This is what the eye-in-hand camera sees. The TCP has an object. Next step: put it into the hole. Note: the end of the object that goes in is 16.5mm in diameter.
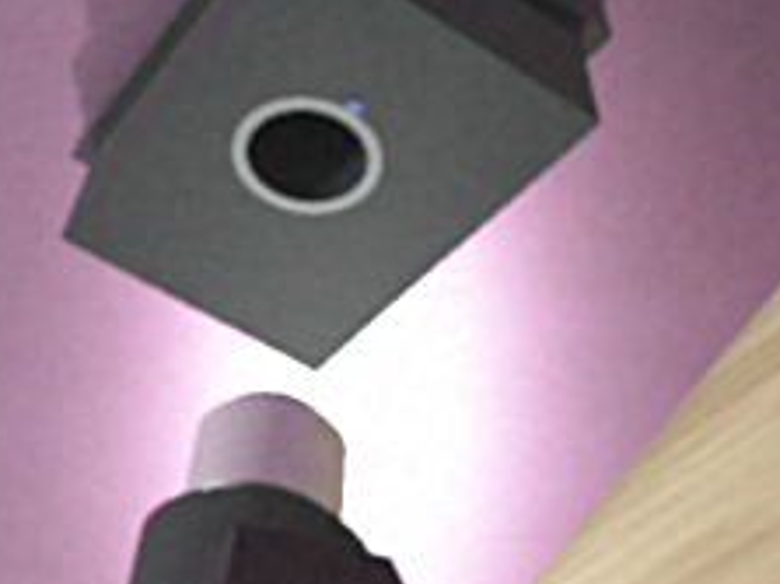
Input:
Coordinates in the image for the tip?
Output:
(274, 423)
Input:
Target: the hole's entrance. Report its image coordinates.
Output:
(306, 157)
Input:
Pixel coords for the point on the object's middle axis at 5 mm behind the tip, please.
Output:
(268, 467)
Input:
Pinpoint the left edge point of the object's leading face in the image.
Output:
(221, 414)
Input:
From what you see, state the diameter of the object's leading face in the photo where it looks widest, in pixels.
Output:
106
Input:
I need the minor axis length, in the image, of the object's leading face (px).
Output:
65
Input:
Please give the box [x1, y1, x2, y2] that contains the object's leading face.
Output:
[222, 389, 327, 455]
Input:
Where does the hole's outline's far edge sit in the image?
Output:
(300, 202)
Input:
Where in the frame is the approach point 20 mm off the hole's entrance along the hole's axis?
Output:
(290, 271)
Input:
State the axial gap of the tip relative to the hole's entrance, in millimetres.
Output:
36.2
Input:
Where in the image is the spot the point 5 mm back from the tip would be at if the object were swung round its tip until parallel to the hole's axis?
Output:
(268, 466)
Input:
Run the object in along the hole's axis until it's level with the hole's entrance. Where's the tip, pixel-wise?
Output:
(307, 186)
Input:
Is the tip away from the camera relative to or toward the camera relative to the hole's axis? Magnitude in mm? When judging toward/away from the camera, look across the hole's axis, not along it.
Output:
5.3 mm away
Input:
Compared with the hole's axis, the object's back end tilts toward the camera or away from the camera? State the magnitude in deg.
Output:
1° away
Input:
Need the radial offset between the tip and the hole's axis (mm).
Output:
5.3
